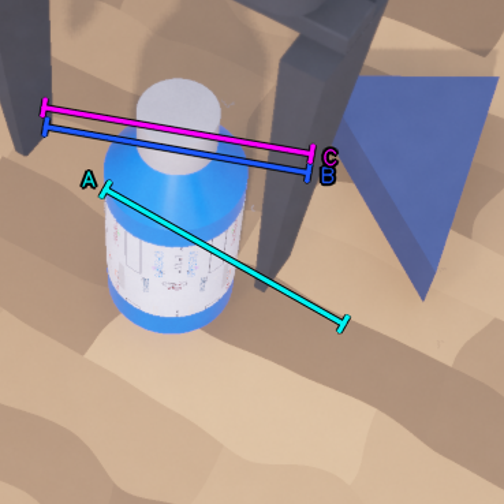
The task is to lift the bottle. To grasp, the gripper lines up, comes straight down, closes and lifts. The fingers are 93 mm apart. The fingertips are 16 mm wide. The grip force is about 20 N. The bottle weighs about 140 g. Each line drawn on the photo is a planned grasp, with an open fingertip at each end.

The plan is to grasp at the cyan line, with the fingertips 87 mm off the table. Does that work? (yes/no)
no
